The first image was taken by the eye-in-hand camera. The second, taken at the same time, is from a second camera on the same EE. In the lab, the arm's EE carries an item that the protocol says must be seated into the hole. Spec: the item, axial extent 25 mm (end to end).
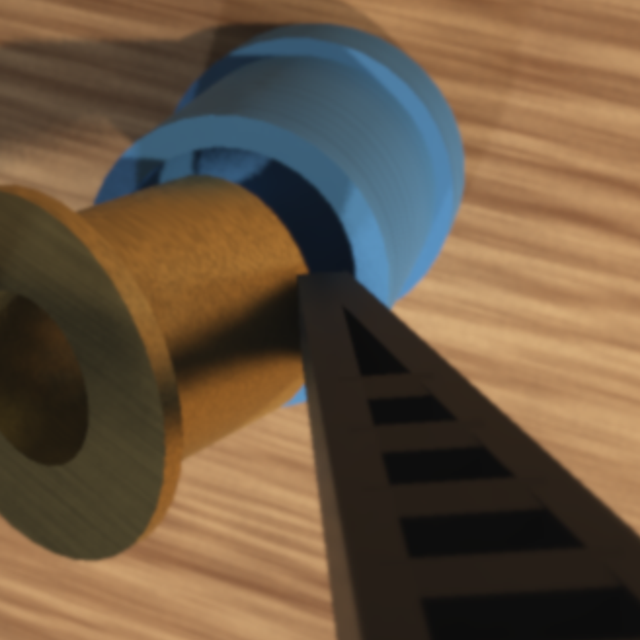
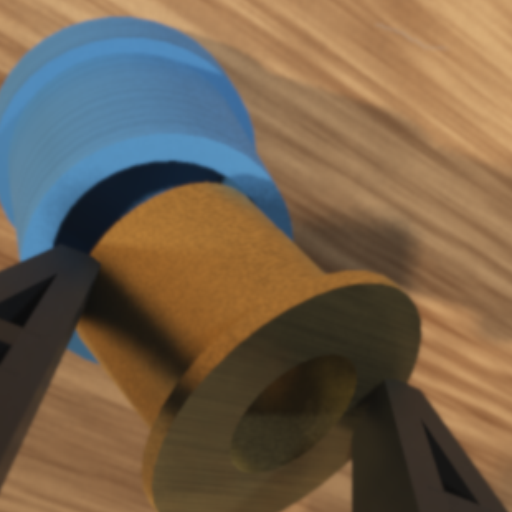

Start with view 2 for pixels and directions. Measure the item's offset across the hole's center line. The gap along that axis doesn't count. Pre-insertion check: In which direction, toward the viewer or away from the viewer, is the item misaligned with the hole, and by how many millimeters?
Toward the viewer, 1 mm
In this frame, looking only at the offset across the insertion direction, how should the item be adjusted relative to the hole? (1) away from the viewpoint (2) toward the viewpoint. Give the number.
1
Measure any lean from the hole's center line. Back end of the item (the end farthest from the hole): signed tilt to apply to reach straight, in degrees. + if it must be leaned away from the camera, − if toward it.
-17°
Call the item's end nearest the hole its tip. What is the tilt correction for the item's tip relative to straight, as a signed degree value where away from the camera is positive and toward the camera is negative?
+17°
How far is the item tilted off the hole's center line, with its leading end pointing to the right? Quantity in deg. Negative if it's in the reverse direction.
-17
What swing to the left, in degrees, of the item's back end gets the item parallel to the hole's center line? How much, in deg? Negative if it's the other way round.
17
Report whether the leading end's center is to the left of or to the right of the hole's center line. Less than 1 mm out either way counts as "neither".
neither
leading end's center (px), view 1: [219, 296]
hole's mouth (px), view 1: [232, 268]
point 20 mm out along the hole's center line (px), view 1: [162, 350]
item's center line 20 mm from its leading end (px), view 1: [67, 362]
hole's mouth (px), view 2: [162, 260]
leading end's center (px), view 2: [171, 274]
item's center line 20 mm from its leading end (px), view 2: [269, 386]
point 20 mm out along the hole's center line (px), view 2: [194, 354]
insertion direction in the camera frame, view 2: [-0.29, -0.52, 0.80]
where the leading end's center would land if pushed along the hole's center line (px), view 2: [163, 252]
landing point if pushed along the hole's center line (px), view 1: [235, 277]
